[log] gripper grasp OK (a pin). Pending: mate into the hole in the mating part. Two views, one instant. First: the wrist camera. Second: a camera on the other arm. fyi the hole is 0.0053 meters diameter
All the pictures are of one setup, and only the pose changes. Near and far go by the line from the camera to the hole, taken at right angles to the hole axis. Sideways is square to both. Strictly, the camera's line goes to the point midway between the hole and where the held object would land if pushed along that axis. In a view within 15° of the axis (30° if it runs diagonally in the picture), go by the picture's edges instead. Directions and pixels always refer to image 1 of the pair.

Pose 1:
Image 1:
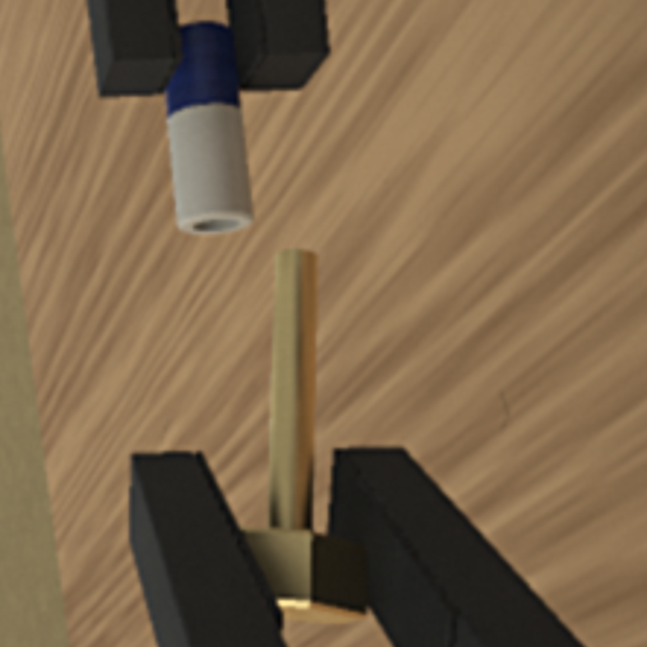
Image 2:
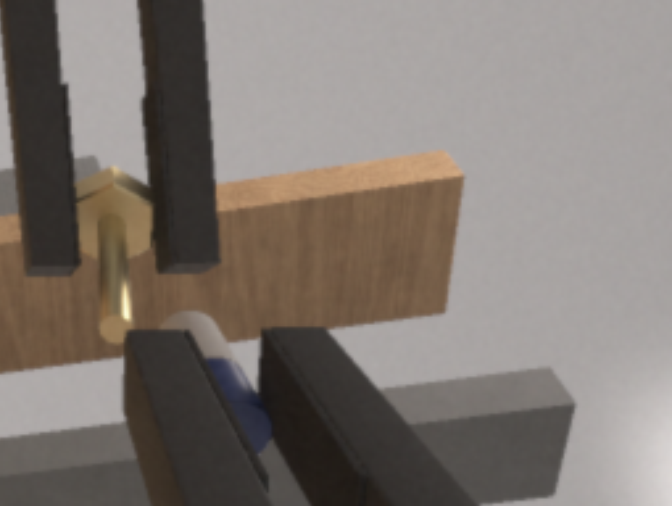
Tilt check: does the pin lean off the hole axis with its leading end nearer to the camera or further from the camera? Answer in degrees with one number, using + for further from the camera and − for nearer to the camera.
7
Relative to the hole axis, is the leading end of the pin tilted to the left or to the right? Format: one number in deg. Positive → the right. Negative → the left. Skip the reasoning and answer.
8
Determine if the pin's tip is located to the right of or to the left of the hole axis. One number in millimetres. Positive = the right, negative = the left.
8.4
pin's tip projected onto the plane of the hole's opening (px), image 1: x=292, y=224
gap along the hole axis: 3.8 mm

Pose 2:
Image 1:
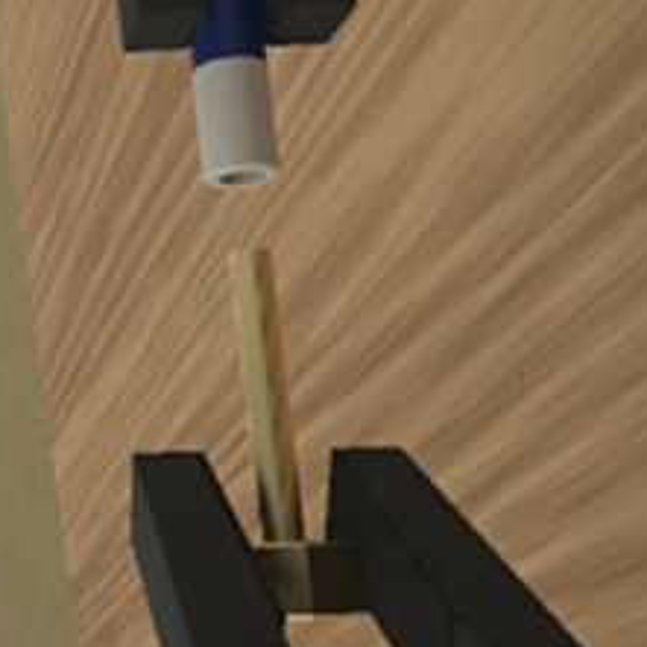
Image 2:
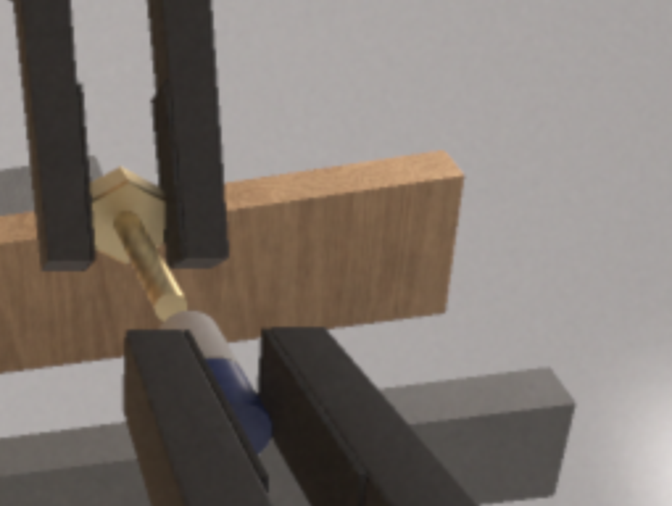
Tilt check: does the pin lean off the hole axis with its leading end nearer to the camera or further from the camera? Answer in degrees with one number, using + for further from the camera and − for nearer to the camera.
0
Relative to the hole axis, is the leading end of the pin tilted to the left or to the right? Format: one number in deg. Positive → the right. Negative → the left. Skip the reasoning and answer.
0
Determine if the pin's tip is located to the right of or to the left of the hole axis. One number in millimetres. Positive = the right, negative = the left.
0.0
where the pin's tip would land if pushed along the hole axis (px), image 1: x=241, y=178
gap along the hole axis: 9.0 mm

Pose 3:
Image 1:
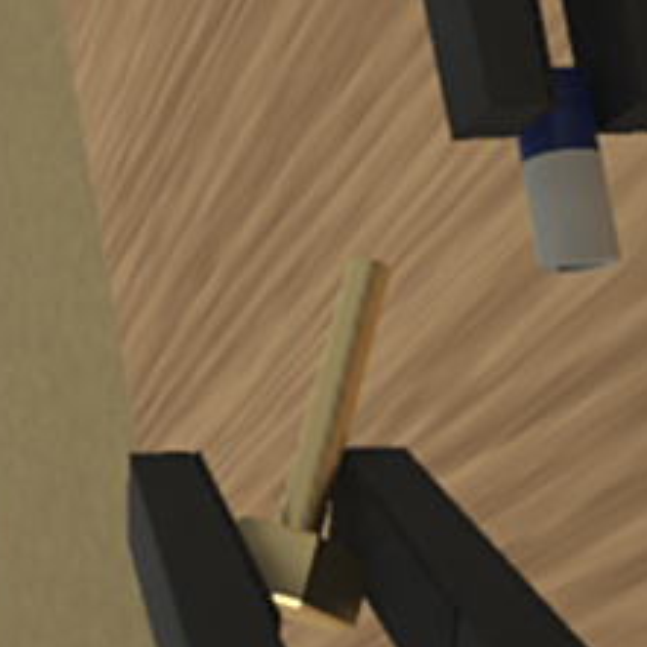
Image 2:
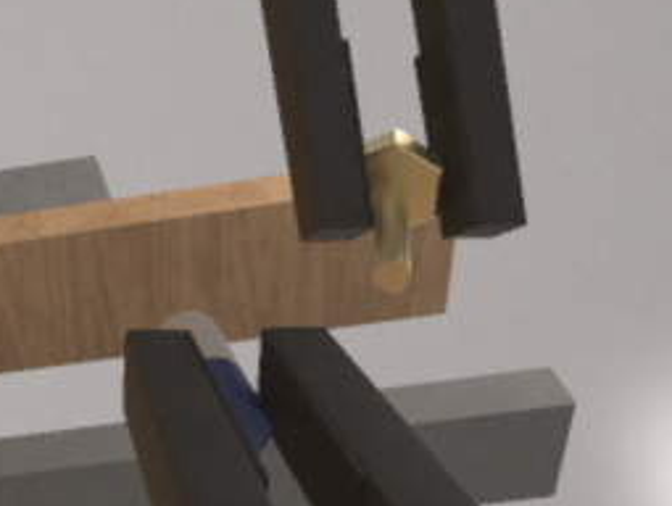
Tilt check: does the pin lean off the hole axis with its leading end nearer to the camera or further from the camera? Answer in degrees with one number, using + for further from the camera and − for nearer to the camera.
11
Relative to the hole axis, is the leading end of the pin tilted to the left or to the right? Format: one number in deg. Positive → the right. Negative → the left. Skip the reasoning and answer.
19
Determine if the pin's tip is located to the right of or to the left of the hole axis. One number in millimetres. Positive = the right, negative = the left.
-21.6
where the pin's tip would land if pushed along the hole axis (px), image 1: x=368, y=257
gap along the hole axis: 1.0 mm

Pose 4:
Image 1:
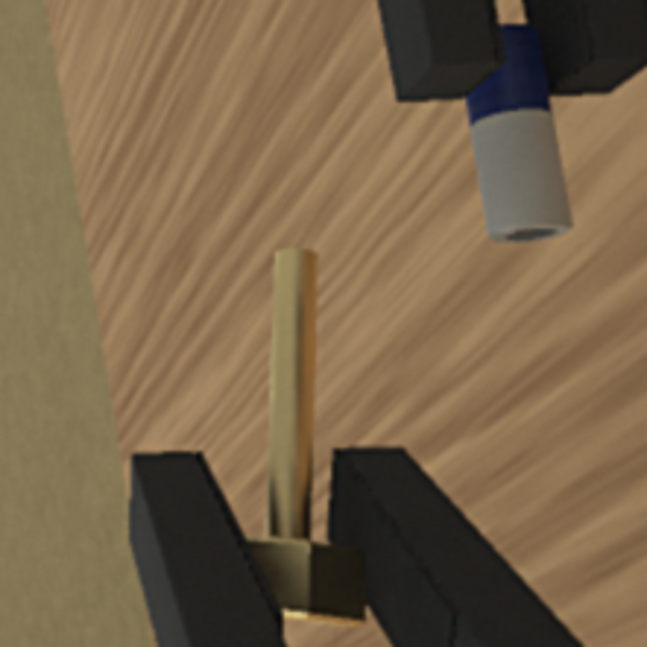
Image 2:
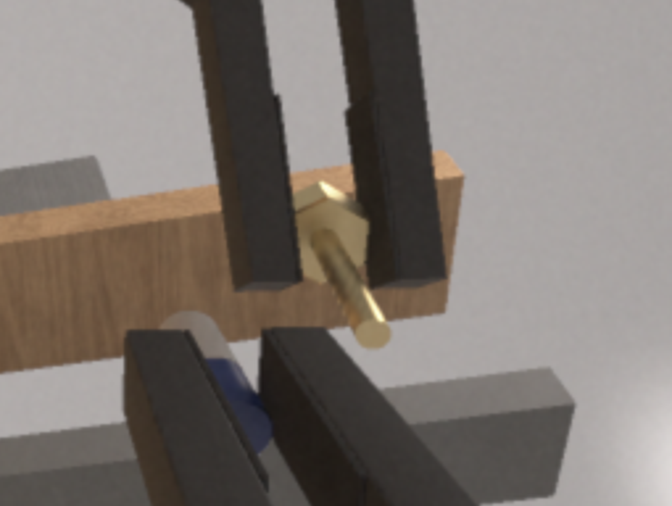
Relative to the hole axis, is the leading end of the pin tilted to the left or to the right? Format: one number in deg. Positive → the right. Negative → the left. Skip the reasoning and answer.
8
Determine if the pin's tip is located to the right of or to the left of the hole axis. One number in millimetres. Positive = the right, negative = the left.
-24.2
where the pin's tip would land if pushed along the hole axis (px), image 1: x=295, y=243
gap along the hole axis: 1.2 mm

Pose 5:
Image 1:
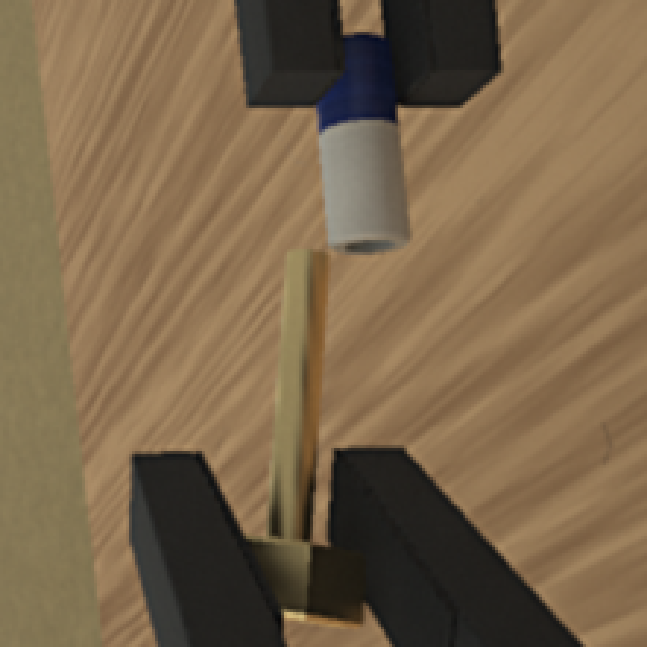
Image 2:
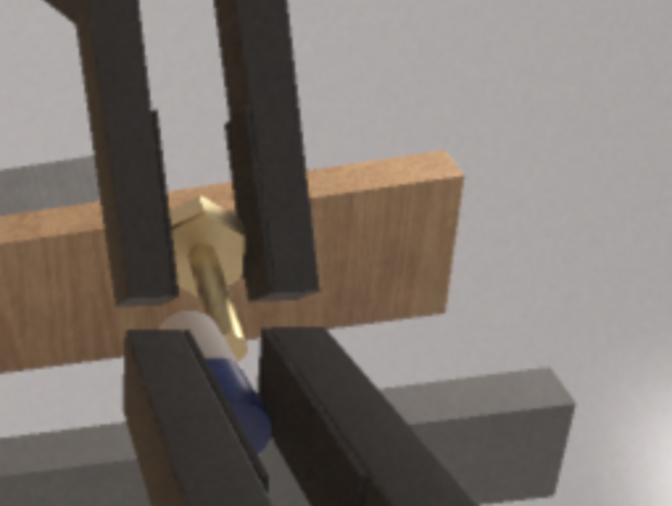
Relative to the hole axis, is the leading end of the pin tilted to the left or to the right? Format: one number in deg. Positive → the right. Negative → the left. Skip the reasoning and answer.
8
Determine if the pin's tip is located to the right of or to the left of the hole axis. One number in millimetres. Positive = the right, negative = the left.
-6.5
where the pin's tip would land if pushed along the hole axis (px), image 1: x=307, y=250
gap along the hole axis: 0.5 mm
